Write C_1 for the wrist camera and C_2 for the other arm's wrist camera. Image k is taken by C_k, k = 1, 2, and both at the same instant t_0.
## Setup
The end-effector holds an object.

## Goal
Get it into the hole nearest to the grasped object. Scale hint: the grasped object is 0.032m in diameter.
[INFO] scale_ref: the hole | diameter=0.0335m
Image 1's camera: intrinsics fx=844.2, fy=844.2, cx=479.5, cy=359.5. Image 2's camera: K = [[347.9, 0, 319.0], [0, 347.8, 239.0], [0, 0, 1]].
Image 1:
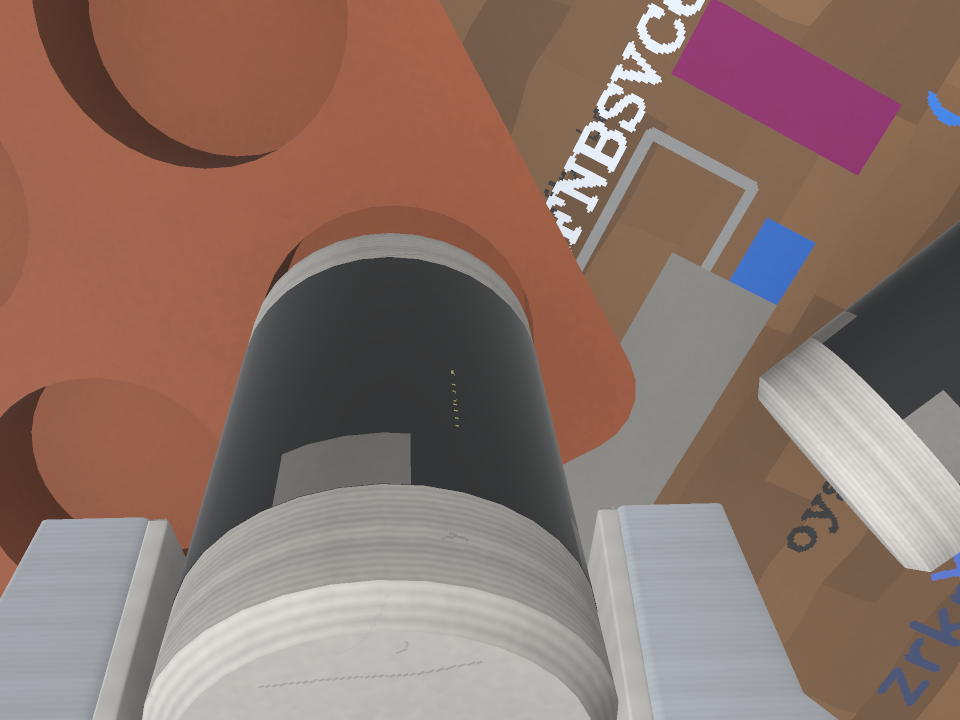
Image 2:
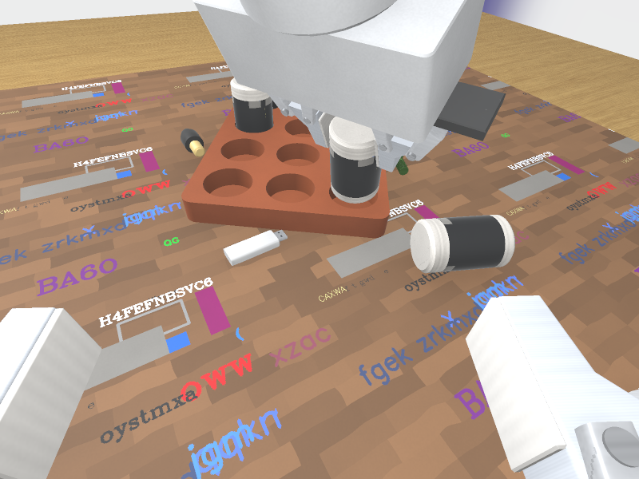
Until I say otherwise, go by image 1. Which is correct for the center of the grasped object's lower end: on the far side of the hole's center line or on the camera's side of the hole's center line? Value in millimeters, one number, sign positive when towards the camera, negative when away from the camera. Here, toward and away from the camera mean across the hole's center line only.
0.5
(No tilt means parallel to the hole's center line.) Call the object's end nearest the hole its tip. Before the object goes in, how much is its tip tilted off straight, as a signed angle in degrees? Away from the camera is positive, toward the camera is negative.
-13°
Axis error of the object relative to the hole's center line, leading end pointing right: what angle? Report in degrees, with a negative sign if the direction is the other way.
-6
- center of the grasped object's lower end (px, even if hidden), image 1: [394, 351]
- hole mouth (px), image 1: [397, 342]
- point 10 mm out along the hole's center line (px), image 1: [392, 370]
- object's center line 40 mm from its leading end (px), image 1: [388, 632]
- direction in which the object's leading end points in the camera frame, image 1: [-0.07, -0.55, 0.83]
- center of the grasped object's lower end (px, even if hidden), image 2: [354, 186]
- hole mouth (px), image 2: [353, 192]
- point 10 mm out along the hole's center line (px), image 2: [355, 180]
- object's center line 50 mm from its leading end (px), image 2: [357, 127]
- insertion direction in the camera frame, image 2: [-0.05, 0.71, 0.71]
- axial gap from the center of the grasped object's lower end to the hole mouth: 5.2 mm
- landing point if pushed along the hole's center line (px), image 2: [353, 192]
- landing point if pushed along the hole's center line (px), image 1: [397, 338]
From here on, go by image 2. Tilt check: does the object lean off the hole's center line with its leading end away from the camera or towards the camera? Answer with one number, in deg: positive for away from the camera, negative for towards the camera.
14
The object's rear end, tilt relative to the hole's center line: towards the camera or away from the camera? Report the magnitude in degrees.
towards, 14°
